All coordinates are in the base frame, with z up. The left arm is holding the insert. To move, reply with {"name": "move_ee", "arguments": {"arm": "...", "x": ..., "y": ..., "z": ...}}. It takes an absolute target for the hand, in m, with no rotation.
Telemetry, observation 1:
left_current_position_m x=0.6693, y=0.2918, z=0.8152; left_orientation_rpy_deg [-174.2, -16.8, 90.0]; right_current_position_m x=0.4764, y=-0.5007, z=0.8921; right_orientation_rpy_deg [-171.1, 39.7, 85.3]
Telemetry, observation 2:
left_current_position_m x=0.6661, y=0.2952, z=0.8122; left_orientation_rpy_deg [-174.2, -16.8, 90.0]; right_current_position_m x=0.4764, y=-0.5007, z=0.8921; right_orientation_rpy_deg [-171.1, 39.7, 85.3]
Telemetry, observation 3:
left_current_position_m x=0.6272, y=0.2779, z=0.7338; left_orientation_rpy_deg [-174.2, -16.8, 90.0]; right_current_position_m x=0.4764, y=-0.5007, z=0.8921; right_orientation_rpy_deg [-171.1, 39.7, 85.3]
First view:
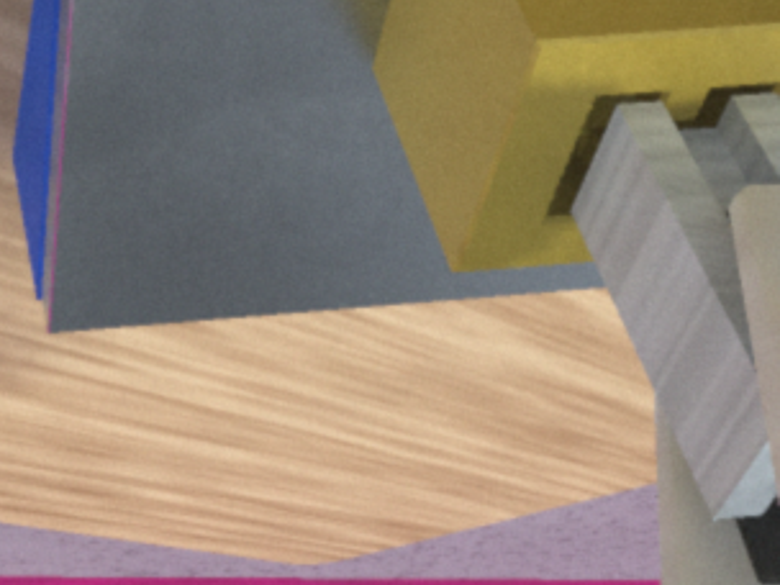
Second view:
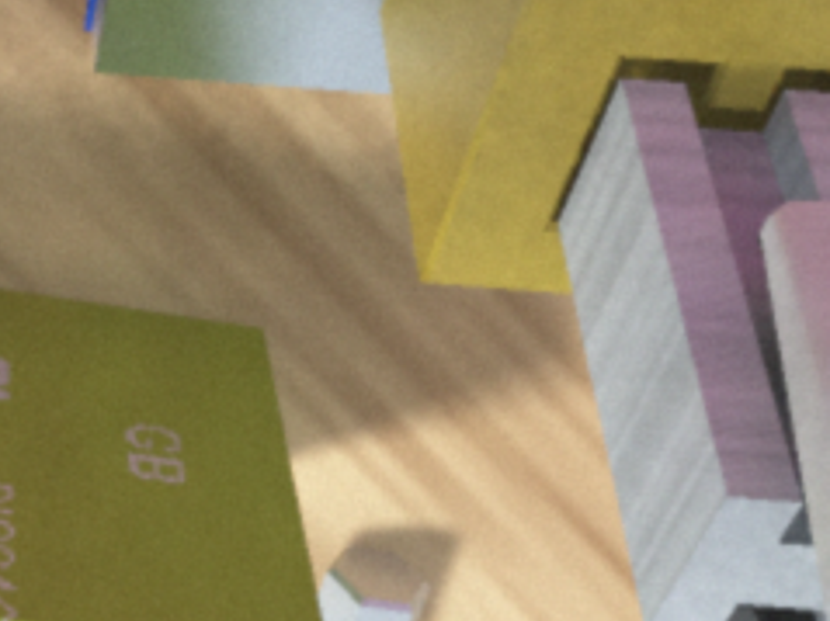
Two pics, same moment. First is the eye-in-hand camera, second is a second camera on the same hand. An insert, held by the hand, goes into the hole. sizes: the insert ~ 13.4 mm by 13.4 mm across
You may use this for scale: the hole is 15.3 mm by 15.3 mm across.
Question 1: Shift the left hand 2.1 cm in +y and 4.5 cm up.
{"name": "move_ee", "arguments": {"arm": "left", "x": 0.6272, "y": 0.2989, "z": 0.7788}}
